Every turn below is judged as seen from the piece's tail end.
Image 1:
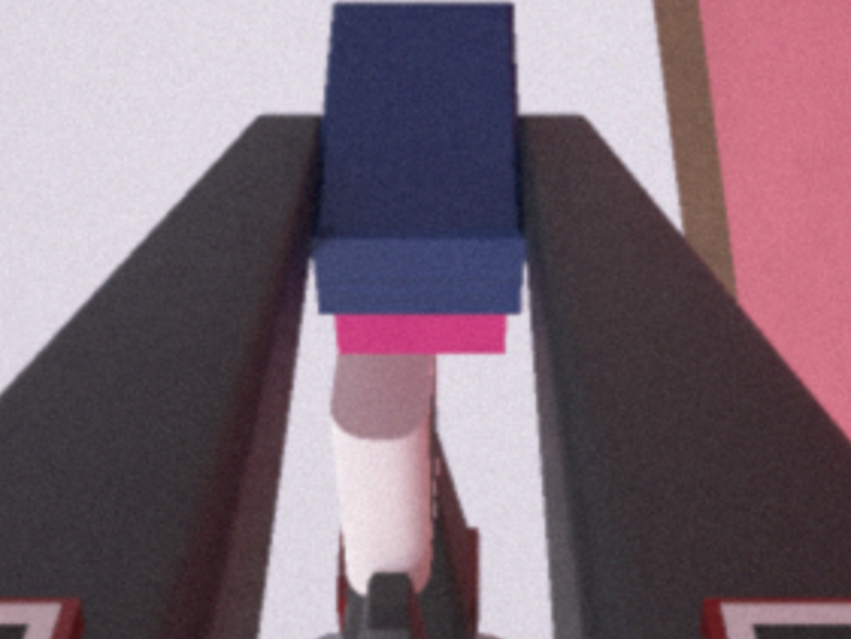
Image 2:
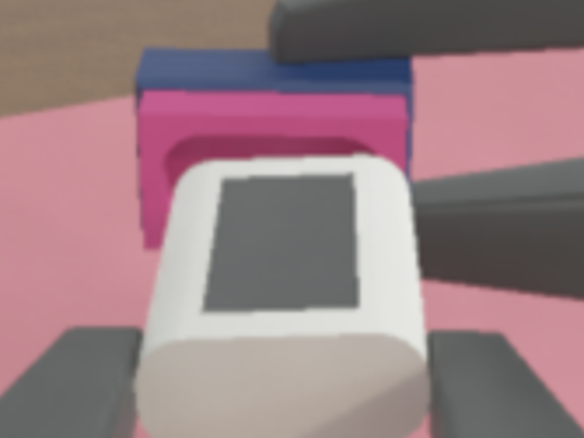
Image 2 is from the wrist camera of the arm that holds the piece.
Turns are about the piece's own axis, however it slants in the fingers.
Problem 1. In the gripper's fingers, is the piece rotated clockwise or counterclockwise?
counterclockwise
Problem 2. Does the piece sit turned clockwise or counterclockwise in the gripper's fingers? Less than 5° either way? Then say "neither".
neither
